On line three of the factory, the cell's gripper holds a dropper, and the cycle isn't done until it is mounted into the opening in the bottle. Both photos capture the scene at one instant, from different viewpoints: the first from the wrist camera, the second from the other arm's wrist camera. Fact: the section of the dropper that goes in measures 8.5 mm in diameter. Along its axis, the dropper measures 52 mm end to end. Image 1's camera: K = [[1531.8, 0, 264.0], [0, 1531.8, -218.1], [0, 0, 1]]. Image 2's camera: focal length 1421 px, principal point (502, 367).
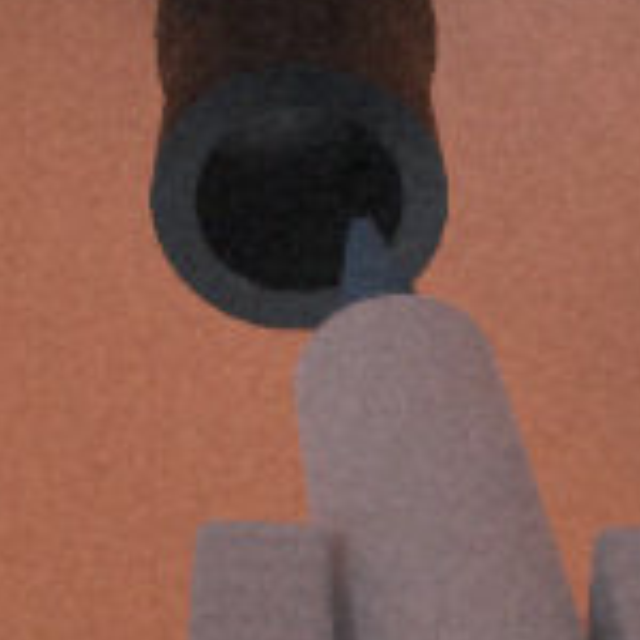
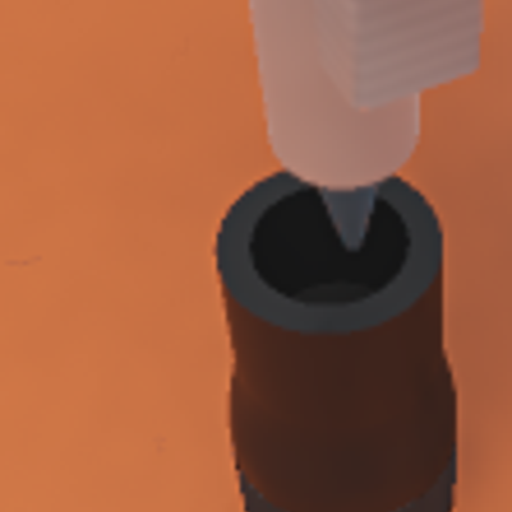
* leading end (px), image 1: (361, 226)
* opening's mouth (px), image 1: (299, 201)
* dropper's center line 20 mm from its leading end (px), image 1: (402, 412)
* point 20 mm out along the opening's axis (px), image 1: (302, 363)
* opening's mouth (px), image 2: (329, 243)
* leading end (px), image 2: (352, 242)
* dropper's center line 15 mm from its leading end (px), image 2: (345, 144)
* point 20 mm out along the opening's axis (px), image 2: (317, 97)
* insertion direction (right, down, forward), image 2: [-0.04, 0.59, 0.80]
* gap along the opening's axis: 4.4 mm
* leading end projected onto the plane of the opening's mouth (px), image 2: (354, 271)
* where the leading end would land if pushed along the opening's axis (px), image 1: (358, 196)
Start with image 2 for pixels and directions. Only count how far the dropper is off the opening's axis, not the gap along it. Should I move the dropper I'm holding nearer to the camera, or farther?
I should move it farther.
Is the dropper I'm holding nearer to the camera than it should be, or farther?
It's nearer than it should be.
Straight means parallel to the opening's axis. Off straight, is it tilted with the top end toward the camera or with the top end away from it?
Top toward
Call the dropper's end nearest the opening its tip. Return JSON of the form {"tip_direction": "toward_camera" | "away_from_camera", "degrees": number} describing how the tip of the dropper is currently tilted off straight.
{"tip_direction": "away_from_camera", "degrees": 5}
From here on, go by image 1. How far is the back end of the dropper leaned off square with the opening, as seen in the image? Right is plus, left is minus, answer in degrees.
4°
